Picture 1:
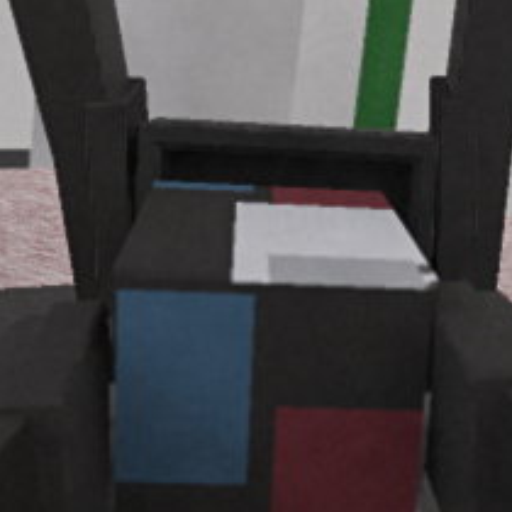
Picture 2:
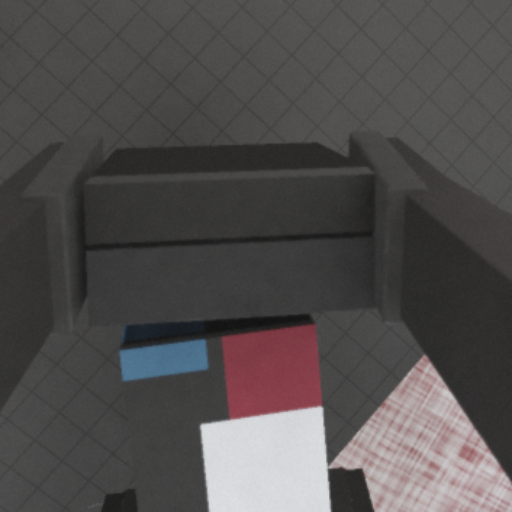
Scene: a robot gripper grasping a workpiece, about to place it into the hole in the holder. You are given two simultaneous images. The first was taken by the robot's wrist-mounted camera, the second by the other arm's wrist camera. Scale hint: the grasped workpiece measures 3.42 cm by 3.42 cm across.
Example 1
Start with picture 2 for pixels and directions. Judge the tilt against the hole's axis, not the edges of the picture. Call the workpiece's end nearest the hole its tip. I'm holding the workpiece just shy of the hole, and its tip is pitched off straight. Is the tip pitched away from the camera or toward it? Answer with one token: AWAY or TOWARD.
TOWARD
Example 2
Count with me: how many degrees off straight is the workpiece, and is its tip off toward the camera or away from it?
3 degrees, toward the camera.
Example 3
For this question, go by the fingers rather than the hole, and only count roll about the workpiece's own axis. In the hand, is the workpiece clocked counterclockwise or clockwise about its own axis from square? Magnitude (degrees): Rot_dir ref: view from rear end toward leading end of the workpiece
5 deg clockwise
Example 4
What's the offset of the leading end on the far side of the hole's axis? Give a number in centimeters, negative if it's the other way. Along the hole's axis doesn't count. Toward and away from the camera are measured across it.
0.15
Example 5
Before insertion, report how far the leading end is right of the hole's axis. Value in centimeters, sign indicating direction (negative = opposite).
-0.27
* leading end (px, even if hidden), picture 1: (264, 295)
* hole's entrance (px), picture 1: (282, 280)
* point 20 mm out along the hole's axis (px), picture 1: (277, 305)
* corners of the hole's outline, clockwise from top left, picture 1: (160, 149), (414, 163), (399, 406), (154, 395)
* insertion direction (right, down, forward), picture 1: [-0.04, -0.18, 0.98]
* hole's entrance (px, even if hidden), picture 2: (227, 279)
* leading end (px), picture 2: (213, 298)
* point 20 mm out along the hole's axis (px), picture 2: (229, 379)
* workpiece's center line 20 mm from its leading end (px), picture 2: (222, 394)
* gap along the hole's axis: 0.42 cm
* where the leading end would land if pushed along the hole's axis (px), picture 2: (213, 277)
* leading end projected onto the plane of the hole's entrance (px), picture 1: (265, 290)
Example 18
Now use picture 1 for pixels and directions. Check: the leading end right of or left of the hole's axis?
left
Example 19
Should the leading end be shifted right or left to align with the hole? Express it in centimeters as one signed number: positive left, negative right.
-0.27
